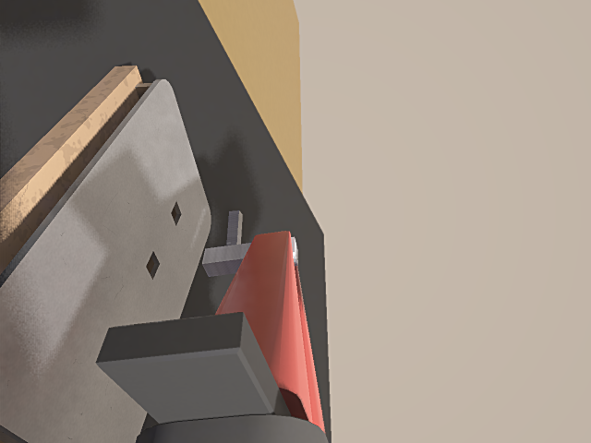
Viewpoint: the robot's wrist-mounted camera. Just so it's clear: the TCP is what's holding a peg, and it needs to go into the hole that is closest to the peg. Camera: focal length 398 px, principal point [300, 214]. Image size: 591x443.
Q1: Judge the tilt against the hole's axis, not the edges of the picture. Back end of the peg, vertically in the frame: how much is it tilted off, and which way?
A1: 8°, up

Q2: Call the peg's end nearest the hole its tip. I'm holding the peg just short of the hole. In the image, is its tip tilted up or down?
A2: Down

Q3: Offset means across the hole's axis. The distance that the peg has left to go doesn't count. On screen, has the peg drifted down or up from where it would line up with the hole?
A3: Up

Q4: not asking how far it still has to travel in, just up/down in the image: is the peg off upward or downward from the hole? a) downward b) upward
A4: b
